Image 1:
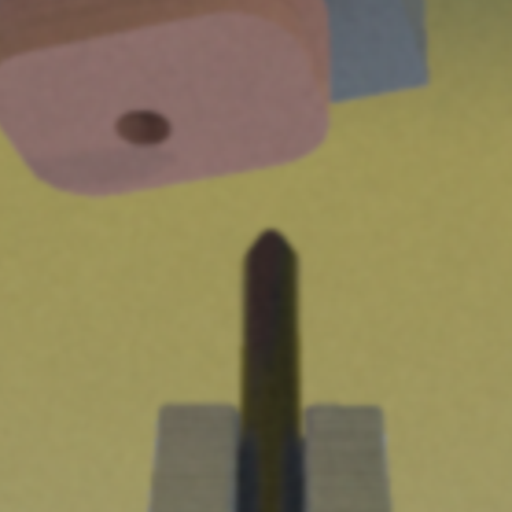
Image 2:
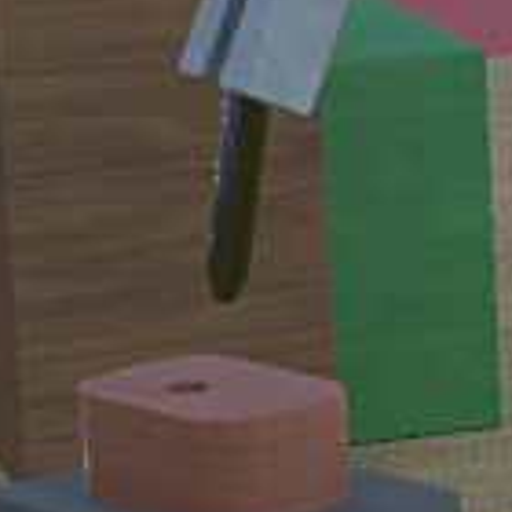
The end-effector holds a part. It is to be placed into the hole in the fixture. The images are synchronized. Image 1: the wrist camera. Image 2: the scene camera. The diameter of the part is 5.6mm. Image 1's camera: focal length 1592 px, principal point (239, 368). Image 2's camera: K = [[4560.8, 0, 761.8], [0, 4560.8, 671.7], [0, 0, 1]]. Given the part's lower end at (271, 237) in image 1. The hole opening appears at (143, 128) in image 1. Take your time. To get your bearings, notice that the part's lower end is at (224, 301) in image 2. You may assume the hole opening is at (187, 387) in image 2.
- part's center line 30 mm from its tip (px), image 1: (270, 481)
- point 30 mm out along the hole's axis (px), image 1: (126, 381)
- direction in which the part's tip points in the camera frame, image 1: [0.02, -0.75, 0.67]
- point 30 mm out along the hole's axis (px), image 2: (172, 154)
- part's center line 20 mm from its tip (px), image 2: (244, 141)
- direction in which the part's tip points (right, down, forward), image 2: [-0.15, 0.96, 0.22]
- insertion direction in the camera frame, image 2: [0.02, 0.95, 0.31]
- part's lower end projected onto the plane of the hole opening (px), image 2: (230, 409)
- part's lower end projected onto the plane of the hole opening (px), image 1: (272, 127)
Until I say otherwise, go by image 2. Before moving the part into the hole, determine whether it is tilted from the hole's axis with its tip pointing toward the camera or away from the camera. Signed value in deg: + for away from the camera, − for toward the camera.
-4
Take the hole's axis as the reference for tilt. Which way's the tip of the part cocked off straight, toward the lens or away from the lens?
Toward
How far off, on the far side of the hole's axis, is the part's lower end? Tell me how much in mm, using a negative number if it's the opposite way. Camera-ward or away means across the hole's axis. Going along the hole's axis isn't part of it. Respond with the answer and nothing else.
-12.2
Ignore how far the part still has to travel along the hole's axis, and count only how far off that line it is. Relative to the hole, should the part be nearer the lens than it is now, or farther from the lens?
Farther
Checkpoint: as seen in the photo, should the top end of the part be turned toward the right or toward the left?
left
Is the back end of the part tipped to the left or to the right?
right
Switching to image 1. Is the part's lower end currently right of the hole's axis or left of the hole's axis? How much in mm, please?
right, 13.2 mm
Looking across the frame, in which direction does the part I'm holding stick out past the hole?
To the right.
